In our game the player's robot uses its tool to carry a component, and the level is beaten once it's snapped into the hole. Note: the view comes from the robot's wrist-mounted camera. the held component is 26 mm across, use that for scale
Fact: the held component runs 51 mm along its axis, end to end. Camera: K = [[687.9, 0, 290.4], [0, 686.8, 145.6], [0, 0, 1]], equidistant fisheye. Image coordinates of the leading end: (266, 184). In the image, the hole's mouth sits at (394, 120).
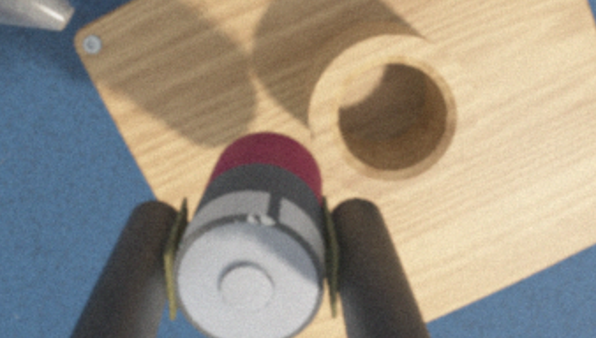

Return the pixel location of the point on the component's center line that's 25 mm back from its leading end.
(258, 226)
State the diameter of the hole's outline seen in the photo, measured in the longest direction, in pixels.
113
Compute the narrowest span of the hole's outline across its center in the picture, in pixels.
107
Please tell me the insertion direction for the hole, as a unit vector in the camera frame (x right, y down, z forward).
[-0.01, -0.29, 0.96]
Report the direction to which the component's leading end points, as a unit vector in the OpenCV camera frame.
[0.03, -0.29, 0.96]
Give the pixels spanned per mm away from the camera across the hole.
4.1
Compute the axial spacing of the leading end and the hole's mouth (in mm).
2.0
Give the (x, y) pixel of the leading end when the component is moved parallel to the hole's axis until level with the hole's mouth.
(267, 181)
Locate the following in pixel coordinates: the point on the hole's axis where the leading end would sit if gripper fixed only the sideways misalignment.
(395, 122)
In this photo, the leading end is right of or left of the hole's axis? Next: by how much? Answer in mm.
32.3 mm left
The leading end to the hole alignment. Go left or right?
right
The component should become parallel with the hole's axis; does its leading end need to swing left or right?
left
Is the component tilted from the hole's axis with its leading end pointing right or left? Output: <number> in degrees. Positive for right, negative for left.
2
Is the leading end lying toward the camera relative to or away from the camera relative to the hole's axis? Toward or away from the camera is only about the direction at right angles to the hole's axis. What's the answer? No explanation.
away
